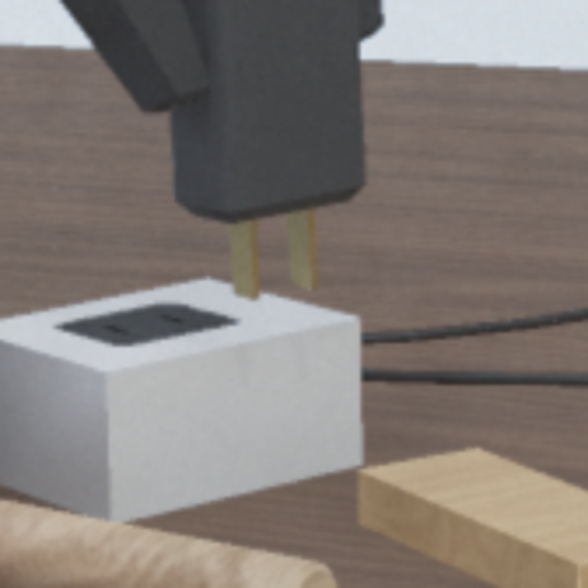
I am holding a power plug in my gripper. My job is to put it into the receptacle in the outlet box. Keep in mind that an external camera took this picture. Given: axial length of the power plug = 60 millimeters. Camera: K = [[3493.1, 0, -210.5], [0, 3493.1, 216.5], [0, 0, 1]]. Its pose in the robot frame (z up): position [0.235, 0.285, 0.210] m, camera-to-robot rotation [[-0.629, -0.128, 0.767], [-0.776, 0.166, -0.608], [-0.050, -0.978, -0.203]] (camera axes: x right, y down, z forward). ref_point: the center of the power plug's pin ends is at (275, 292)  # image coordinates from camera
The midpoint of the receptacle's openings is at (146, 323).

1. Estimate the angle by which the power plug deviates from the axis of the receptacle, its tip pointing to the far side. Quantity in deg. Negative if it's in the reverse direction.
0

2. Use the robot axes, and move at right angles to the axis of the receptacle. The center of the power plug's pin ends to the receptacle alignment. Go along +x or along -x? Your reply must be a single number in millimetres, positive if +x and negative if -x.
31.6

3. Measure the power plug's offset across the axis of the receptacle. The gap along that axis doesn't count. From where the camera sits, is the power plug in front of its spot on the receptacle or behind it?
in front

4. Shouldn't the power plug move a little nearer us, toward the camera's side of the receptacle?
No

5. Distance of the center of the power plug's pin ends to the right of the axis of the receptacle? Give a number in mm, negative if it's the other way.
23.6

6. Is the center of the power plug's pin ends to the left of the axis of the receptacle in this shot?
No

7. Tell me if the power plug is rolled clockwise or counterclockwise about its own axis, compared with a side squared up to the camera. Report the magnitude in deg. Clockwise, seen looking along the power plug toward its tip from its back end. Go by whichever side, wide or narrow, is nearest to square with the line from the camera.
Counterclockwise, 36°

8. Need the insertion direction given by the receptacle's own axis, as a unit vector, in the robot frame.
[0.00, 0.00, -1.00]

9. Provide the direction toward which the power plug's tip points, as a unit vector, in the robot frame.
[-0.02, -0.02, -1.00]

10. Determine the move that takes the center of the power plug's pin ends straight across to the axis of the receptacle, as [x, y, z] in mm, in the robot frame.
[31.6, 1.6, 0.0]

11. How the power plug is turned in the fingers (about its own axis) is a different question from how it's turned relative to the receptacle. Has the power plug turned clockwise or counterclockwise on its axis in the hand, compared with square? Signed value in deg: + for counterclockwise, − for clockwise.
-5
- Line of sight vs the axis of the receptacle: 76°
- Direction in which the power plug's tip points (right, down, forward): [0.08, 0.98, 0.19]
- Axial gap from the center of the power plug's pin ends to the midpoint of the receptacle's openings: 10.4 mm
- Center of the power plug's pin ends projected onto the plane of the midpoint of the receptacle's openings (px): (277, 348)
